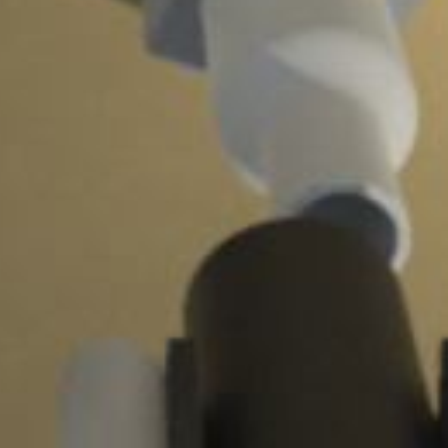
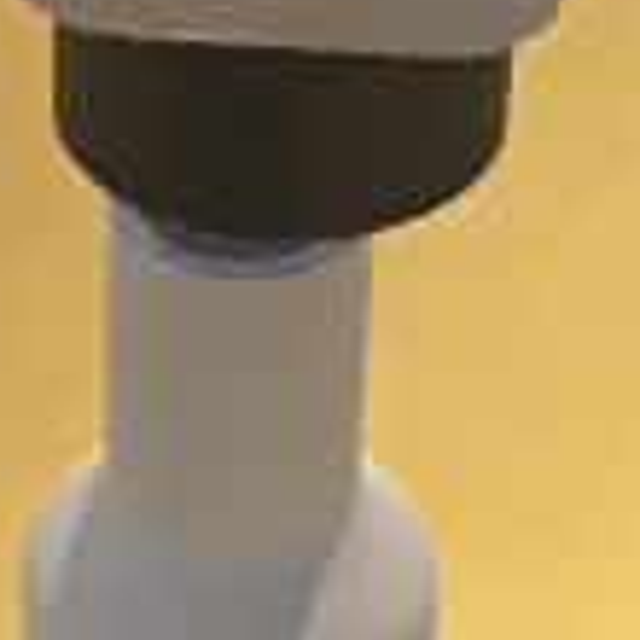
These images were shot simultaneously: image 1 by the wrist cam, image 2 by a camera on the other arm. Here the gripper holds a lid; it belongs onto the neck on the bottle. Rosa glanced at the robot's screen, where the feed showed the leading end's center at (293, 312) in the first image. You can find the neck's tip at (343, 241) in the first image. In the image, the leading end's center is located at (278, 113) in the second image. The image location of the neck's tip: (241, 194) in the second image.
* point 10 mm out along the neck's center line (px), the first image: (359, 317)
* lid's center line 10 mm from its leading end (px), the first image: (307, 396)
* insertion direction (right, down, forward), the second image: [0.01, 0.82, 0.58]
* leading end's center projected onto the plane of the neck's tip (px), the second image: (272, 266)
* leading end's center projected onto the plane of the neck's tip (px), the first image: (284, 259)

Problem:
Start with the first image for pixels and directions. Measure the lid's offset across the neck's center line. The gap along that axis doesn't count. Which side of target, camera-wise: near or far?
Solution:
Far.

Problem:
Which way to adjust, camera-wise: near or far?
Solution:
Near.

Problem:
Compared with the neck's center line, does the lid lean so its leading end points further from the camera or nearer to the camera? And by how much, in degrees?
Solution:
0°

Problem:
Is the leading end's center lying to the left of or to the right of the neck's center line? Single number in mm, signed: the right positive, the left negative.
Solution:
-4.8

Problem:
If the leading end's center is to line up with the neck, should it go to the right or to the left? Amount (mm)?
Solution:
4.8 mm right

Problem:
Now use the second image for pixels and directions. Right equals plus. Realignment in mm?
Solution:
-1.3 mm

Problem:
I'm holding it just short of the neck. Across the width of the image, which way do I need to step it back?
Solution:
To the left.
